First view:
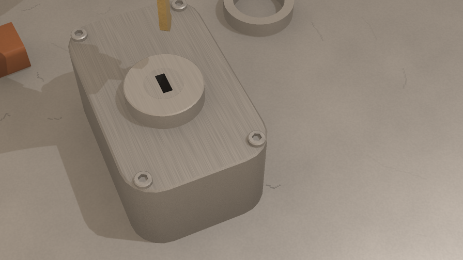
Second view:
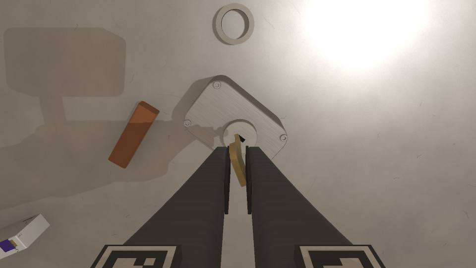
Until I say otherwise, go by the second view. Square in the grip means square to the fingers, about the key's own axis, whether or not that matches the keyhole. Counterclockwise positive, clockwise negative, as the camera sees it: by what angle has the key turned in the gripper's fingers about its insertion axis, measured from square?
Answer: 19°
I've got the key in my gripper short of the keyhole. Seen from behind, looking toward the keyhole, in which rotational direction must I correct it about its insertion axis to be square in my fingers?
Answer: Clockwise
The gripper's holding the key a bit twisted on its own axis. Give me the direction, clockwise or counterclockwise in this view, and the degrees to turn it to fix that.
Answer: Clockwise, 19°
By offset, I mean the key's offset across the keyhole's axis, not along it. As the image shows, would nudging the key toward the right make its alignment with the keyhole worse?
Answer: No
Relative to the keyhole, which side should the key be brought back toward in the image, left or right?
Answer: Right
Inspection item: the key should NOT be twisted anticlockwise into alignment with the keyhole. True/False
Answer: False
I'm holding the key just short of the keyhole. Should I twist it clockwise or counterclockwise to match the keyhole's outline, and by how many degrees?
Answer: Counterclockwise, 32 degrees.
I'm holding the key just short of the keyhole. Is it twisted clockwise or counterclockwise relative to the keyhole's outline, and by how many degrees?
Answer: Clockwise, 32 degrees.
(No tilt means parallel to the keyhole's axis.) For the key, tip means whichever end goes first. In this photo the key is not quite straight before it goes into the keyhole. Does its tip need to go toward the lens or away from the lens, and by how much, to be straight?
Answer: Away from the lens, 2°
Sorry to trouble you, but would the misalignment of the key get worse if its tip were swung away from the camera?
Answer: No
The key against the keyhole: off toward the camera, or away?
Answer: toward the camera
